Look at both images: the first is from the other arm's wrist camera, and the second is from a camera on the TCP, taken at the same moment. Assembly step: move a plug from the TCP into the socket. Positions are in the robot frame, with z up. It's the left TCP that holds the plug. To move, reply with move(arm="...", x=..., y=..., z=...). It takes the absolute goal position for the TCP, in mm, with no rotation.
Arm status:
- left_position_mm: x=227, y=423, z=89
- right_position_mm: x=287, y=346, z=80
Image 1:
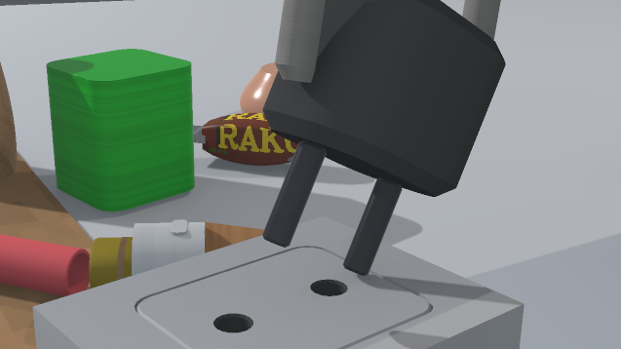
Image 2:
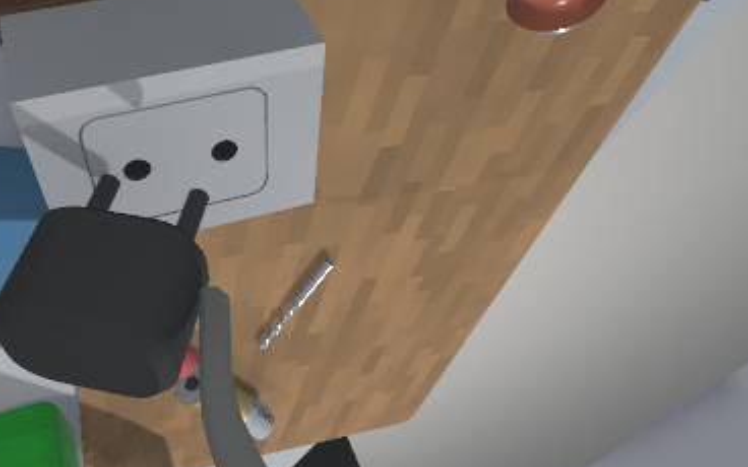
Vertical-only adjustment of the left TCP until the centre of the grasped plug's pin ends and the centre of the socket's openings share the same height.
move(arm="left", x=227, y=423, z=83)
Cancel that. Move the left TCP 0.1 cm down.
move(arm="left", x=227, y=423, z=88)
